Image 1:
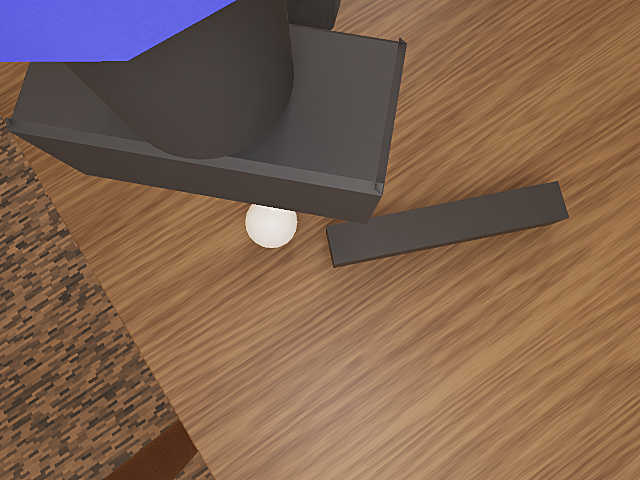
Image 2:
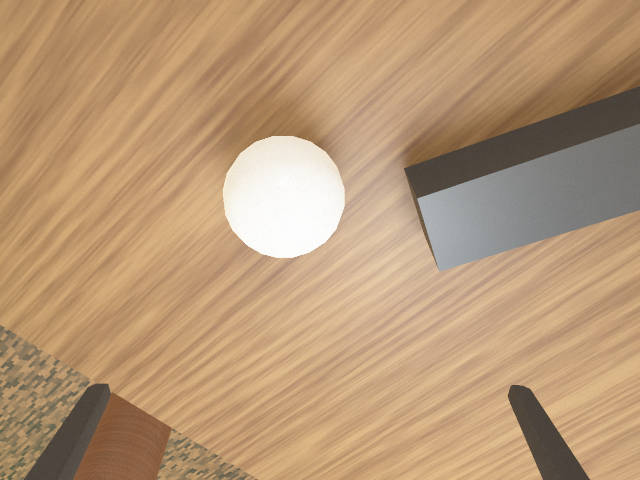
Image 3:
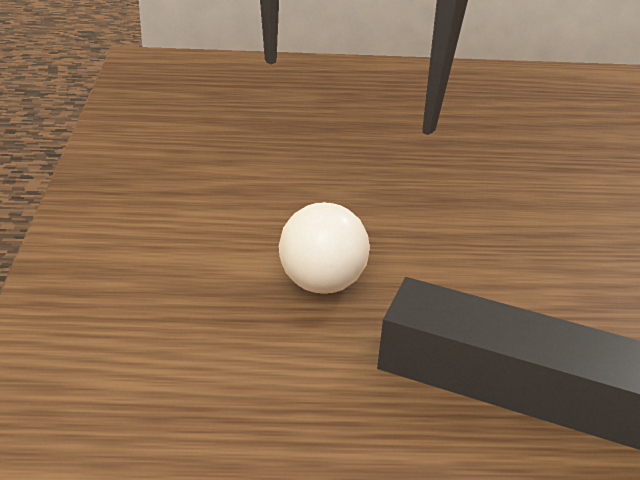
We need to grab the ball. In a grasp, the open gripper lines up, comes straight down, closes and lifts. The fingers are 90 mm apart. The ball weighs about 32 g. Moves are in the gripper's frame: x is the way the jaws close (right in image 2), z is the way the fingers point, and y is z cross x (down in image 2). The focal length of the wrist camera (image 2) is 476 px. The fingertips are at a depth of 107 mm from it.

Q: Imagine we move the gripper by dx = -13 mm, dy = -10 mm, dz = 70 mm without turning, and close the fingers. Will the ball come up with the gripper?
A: No
